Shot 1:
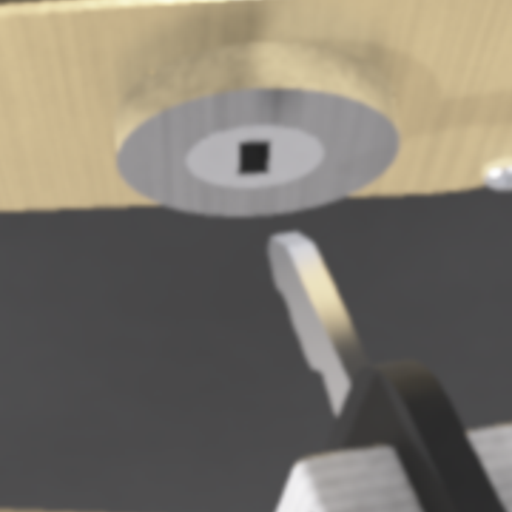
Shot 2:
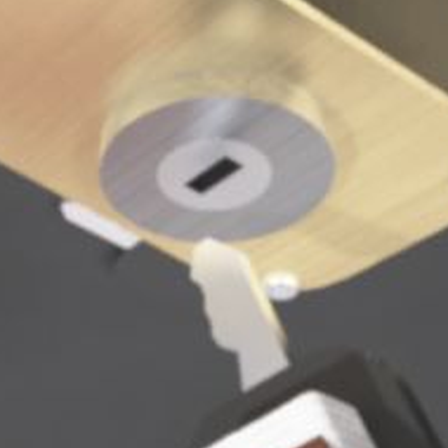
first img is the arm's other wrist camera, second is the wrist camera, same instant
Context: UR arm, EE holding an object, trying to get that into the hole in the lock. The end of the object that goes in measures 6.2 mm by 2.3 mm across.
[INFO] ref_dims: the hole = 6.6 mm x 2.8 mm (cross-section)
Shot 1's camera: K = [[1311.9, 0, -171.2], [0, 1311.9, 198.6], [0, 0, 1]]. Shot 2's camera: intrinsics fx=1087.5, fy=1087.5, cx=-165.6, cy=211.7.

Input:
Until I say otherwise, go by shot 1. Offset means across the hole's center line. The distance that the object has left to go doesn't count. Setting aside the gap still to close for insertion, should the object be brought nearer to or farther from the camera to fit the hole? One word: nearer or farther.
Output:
nearer
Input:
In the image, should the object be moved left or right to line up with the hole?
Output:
Left
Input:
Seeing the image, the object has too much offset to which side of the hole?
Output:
The right
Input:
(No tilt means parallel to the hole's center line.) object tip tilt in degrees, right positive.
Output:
-16
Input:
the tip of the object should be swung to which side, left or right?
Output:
right
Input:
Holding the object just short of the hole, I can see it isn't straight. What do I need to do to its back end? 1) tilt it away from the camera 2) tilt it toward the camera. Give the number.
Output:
1
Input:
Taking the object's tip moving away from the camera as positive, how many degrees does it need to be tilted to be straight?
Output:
-10°
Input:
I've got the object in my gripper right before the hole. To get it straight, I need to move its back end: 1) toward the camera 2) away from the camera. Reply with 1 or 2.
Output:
2
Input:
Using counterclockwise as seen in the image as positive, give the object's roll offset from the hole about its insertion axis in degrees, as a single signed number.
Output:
-10
